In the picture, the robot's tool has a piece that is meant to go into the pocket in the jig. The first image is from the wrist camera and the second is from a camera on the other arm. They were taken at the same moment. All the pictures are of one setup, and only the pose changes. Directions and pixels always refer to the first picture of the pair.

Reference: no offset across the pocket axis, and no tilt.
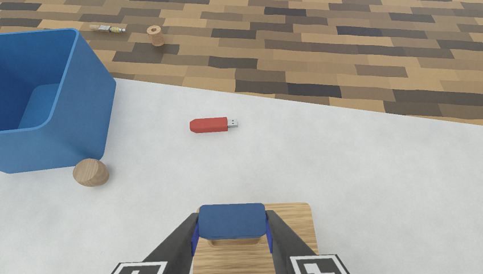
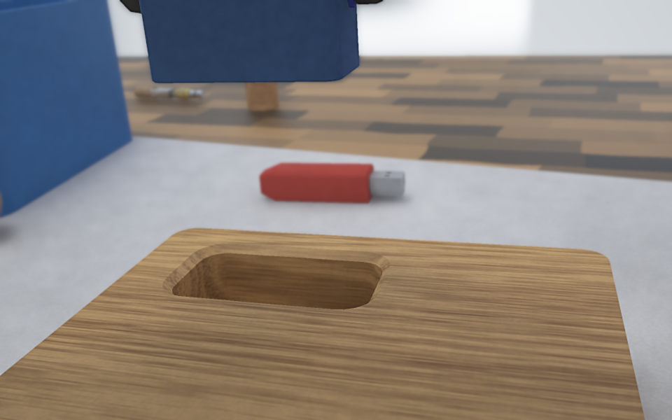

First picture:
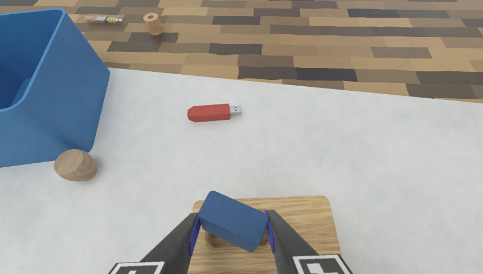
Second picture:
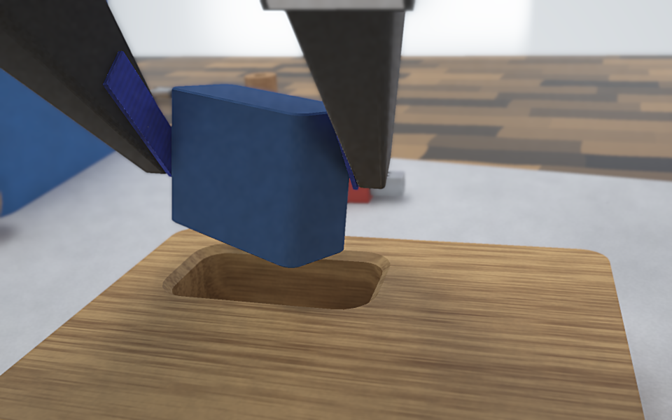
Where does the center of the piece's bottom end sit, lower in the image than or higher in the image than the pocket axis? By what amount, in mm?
Lower, 0.5 mm

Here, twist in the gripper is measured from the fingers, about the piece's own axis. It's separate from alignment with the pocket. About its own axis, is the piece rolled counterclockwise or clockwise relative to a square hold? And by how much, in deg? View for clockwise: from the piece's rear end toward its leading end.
Clockwise, 25°

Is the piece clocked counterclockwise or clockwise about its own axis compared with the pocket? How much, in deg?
Clockwise, 25°

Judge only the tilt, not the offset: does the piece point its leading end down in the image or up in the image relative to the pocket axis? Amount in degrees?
Down, 6°

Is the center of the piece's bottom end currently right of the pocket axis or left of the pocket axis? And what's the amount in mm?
Left, 3.9 mm

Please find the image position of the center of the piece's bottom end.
[231, 228]
